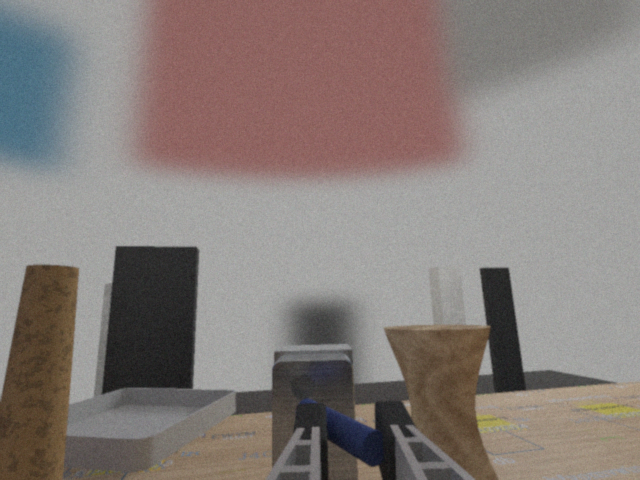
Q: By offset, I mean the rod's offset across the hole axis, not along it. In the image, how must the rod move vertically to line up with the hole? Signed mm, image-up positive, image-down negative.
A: +1.0 mm
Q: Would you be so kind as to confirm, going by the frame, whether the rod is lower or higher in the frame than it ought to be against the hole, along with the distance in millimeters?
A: Lower, 1.0 mm
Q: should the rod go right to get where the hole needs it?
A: no
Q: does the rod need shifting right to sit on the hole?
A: no
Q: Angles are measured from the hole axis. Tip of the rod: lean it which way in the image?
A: Right
